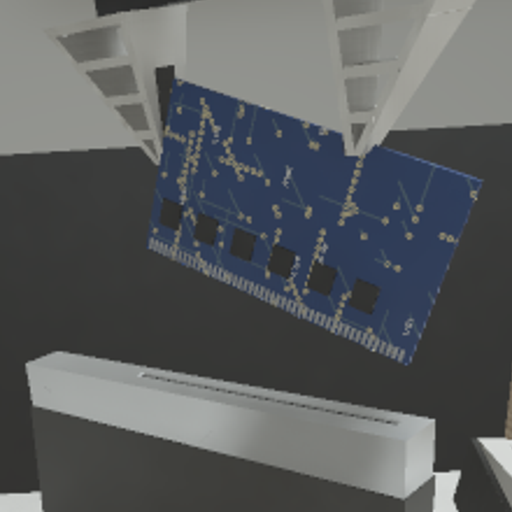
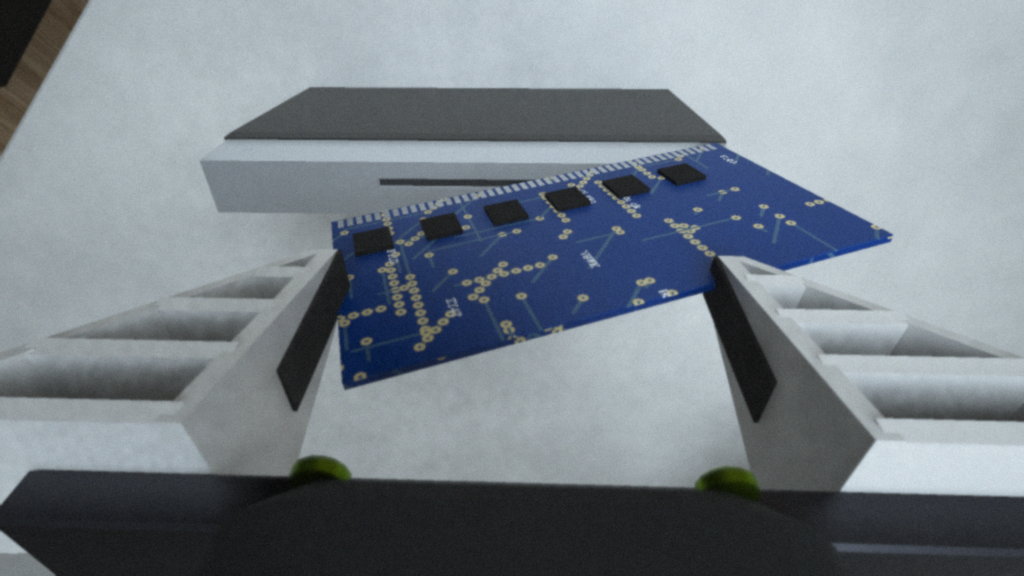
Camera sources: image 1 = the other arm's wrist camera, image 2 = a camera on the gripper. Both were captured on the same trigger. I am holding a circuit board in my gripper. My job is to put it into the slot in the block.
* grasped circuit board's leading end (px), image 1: (267, 301)
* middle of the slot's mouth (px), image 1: (253, 395)
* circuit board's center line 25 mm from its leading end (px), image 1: (288, 223)
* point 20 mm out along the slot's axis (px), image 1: (250, 333)
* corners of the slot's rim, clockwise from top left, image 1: (143, 375), (147, 374), (391, 420), (388, 422)
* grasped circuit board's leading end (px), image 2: (538, 181)
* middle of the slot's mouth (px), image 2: (543, 184)
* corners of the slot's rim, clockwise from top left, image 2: (386, 180), (703, 182), (701, 189), (387, 186)
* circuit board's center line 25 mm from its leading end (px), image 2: (580, 228)
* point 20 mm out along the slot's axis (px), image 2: (545, 216)
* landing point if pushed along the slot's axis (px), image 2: (536, 142)
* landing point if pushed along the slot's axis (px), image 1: (270, 381)
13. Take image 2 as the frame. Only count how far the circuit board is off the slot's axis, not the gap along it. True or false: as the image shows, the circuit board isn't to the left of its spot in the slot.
False
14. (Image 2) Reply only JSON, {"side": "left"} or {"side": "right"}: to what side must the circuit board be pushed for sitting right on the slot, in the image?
{"side": "right"}
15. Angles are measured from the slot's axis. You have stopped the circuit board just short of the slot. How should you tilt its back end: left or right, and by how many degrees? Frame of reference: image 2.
Left, 19°
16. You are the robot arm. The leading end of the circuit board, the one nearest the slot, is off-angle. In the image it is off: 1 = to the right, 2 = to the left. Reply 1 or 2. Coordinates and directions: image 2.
2
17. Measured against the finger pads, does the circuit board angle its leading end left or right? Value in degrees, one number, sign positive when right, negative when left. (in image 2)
-19
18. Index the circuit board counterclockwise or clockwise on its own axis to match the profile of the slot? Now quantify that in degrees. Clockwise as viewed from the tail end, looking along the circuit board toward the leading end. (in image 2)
4 deg clockwise
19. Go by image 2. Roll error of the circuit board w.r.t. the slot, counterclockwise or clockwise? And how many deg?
4 deg counterclockwise
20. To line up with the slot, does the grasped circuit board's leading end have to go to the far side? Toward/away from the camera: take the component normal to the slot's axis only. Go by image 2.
yes
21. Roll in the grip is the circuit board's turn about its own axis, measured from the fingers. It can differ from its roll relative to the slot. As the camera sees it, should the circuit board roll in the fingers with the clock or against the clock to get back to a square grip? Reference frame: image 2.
with the clock
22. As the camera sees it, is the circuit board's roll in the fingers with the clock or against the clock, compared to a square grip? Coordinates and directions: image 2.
against the clock
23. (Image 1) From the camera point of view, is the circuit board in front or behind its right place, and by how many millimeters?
Behind, 12 mm
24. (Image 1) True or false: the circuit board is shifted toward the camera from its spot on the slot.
False
